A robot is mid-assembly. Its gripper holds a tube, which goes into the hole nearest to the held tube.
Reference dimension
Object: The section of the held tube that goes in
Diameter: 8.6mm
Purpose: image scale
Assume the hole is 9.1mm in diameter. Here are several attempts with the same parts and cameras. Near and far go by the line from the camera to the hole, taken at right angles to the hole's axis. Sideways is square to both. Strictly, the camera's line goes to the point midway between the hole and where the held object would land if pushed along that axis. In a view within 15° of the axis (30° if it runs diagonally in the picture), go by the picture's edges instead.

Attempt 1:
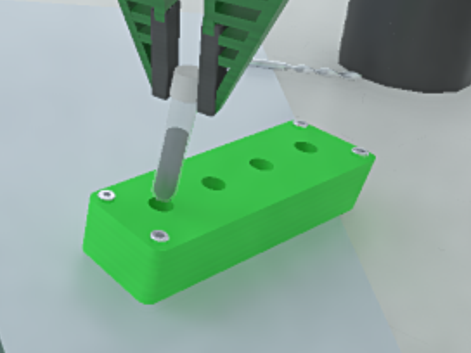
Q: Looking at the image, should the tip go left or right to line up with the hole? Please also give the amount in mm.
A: 0 mm

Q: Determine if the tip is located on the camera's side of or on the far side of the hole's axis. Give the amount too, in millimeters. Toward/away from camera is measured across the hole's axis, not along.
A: 0 mm

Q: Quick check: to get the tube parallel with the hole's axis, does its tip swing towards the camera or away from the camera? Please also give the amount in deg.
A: 0.0°
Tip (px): (162, 199)
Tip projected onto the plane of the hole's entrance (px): (160, 204)

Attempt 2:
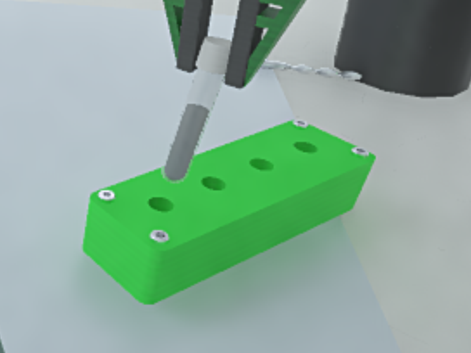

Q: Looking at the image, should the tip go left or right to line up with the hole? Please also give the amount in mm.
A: Left, 2 mm

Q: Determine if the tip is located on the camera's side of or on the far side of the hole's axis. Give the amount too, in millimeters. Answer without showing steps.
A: Camera's side, 3 mm

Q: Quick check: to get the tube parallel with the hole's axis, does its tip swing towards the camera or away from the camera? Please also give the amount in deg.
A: Away, 6.5°
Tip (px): (171, 181)
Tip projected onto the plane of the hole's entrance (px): (164, 210)

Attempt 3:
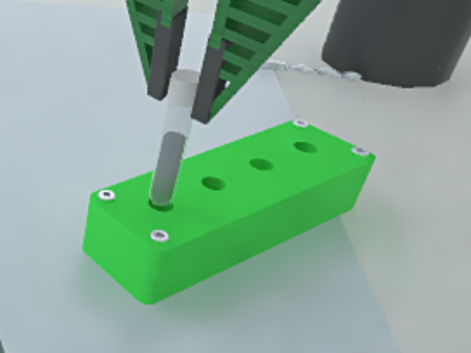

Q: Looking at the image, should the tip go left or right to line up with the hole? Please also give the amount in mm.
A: Right, 1 mm

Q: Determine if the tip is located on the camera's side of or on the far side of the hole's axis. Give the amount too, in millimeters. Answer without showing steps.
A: Camera's side, 1 mm

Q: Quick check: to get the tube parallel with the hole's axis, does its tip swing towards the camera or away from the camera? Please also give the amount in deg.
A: 0.0°
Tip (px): (159, 203)
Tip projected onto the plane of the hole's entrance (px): (158, 206)
